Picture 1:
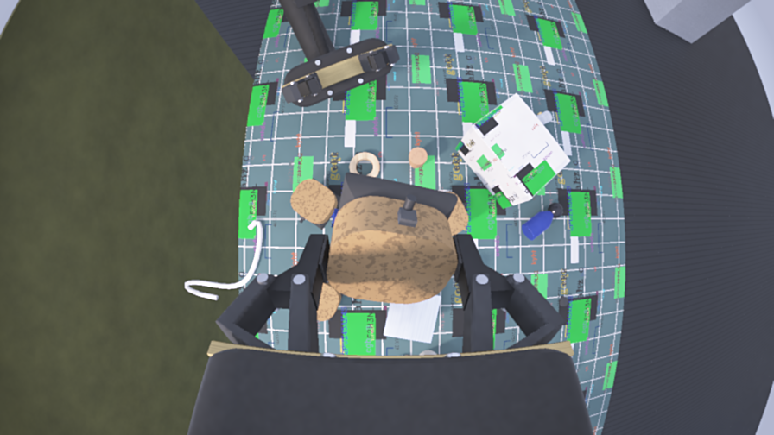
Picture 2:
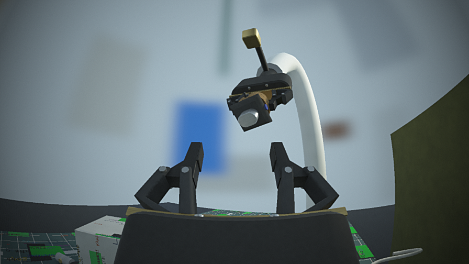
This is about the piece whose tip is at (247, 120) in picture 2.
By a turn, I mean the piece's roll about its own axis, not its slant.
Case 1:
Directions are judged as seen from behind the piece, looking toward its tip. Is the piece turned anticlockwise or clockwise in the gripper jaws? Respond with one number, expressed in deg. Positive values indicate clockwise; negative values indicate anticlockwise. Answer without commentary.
15.0

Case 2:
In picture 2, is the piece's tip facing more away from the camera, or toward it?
Toward
